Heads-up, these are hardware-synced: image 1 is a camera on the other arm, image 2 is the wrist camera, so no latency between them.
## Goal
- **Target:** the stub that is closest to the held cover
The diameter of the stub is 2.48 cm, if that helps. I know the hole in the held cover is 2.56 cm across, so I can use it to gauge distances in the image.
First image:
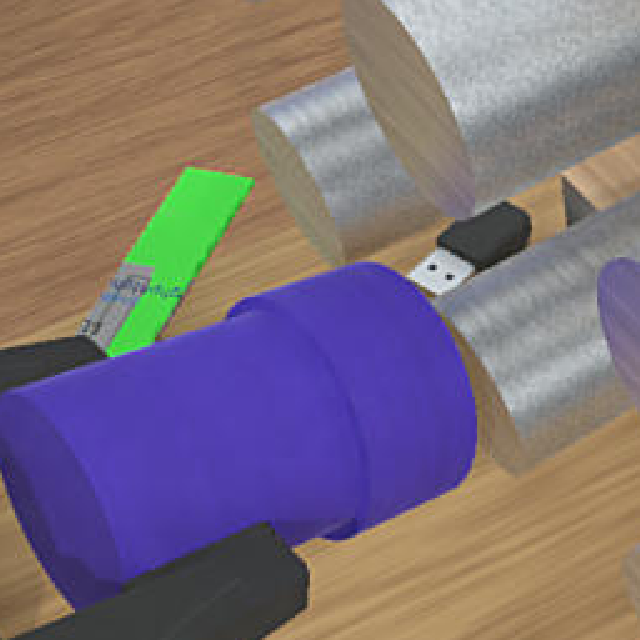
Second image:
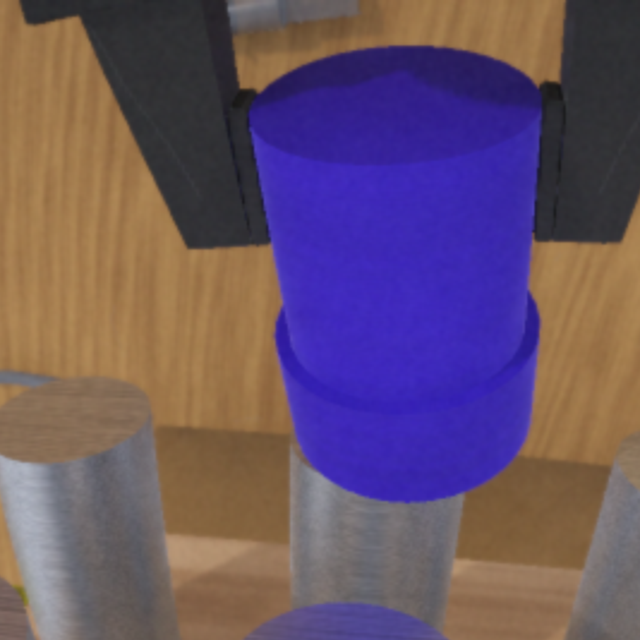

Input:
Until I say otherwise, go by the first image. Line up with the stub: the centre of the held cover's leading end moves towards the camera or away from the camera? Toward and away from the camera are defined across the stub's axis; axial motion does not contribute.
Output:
Away

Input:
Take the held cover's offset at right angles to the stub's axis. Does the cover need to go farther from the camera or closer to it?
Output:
Farther from the camera, by 0.8 mm.

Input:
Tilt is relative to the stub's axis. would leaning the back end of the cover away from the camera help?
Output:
yes

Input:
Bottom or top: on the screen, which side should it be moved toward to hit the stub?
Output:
bottom

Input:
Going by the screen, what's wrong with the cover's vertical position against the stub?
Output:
It's high
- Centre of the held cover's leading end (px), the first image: [400, 379]
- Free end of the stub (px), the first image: [470, 391]
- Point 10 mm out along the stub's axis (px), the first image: [401, 430]
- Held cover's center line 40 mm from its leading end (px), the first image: [87, 502]
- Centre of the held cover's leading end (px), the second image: [412, 409]
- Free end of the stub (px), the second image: [380, 437]
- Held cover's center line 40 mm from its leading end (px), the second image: [396, 125]
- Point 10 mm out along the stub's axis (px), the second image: [386, 372]
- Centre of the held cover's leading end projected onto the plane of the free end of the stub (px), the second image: [407, 455]
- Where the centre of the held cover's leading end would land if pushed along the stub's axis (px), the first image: [449, 352]
